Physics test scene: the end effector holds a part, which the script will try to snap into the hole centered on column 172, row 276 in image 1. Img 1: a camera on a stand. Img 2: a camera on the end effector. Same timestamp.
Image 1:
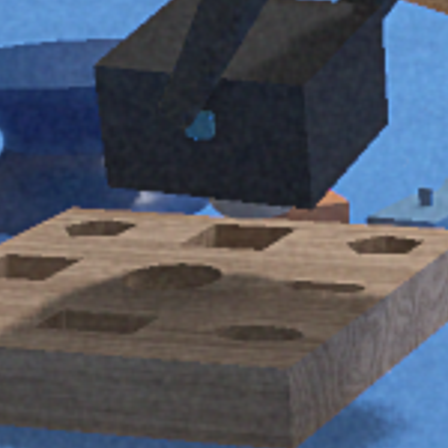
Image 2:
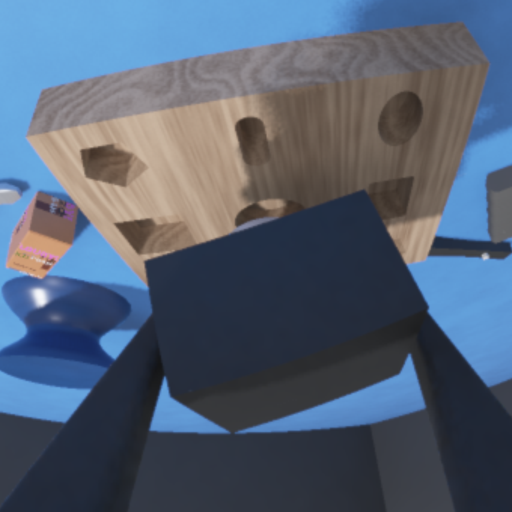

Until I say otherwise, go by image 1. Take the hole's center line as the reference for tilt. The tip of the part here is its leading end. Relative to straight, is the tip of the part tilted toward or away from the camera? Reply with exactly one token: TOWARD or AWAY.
AWAY

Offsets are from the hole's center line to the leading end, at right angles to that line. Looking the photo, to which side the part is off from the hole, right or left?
Right

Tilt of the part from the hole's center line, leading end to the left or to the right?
right

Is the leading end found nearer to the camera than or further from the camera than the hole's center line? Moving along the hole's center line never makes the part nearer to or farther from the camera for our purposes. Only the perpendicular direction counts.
nearer

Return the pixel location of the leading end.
(255, 200)

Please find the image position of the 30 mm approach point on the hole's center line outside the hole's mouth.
(164, 161)

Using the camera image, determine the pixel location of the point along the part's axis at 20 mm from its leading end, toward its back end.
(249, 127)

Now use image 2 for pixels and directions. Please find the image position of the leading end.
(258, 241)

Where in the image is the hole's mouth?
(271, 220)

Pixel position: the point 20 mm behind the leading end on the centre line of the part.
(279, 302)

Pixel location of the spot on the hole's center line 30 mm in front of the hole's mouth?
(281, 299)

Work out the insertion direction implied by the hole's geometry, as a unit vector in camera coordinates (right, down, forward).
[-0.13, -0.77, 0.62]

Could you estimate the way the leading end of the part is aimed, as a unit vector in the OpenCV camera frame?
[-0.32, -0.69, 0.65]

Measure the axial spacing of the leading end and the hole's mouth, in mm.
20

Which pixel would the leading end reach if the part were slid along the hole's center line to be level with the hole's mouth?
(252, 183)

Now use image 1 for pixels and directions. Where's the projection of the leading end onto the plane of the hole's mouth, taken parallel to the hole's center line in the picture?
(259, 279)
